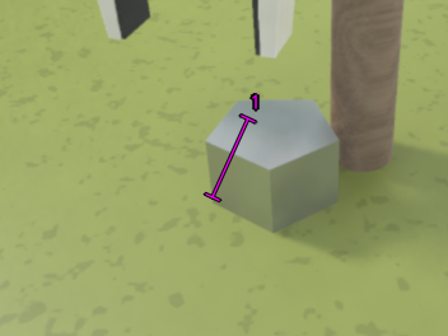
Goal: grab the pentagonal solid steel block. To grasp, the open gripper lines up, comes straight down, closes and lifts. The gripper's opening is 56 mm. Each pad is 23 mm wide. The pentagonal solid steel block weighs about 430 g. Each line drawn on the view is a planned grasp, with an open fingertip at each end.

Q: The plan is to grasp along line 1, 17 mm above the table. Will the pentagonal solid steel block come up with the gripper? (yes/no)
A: yes
